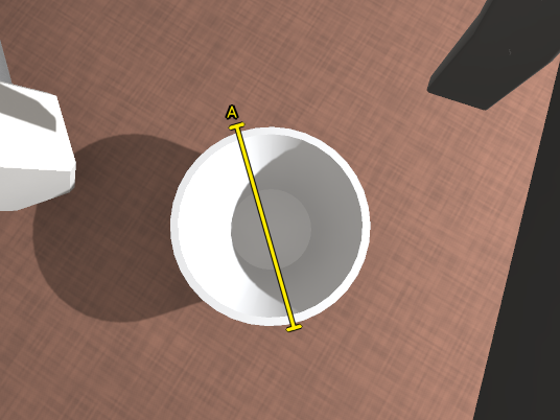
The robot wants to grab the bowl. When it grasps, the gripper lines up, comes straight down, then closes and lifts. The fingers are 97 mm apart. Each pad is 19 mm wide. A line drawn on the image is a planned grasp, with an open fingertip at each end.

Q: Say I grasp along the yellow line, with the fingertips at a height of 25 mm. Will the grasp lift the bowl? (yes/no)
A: yes
